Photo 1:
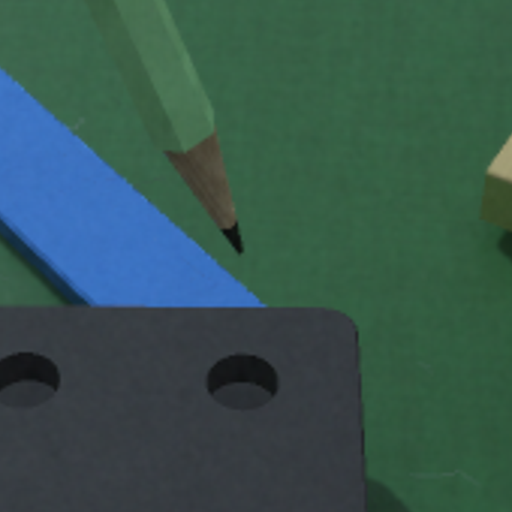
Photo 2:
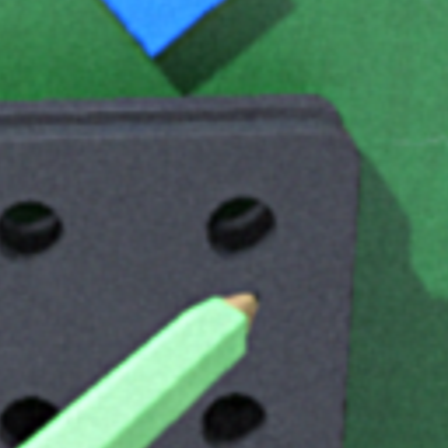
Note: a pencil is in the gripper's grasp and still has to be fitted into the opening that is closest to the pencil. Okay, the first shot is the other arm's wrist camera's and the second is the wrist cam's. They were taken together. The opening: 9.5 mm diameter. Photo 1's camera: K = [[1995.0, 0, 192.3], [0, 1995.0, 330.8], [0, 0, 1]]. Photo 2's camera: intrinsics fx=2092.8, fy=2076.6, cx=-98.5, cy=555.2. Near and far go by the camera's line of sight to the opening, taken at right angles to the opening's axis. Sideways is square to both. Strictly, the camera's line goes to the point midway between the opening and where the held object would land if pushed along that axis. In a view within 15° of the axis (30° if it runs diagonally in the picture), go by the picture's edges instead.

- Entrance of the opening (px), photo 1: [242, 381]
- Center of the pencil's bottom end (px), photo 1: [240, 251]
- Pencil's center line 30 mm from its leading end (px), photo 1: [150, 56]
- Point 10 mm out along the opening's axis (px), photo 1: [243, 331]
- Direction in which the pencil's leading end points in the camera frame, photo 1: [0.35, 0.69, 0.63]
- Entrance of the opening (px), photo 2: [241, 229]
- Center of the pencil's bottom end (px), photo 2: [256, 295]
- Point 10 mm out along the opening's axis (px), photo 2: [249, 253]
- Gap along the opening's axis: 25.2 mm
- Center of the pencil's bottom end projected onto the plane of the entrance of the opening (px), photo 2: [236, 234]
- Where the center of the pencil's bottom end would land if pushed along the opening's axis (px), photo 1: [238, 385]
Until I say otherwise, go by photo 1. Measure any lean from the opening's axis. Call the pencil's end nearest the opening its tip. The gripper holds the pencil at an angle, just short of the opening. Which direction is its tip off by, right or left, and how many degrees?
Right, 20.2 degrees
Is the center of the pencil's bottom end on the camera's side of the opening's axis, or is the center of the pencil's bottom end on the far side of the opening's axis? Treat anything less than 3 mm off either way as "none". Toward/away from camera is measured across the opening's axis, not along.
none
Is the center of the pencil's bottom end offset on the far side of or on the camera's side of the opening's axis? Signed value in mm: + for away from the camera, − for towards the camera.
-0.6
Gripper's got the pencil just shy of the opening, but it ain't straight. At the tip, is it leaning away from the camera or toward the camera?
Toward
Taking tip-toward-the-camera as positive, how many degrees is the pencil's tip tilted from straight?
5.9 degrees
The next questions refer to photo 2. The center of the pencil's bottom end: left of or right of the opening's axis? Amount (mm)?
Left, 0.7 mm
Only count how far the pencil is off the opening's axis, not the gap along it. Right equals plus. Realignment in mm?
0.7 mm
